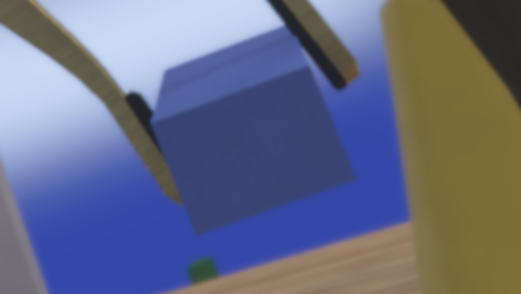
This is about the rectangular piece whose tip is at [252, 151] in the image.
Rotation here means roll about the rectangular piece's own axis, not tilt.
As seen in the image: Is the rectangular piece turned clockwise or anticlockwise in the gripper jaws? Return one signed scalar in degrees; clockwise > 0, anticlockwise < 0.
16
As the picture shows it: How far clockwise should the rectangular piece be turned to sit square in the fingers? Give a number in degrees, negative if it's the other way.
-16
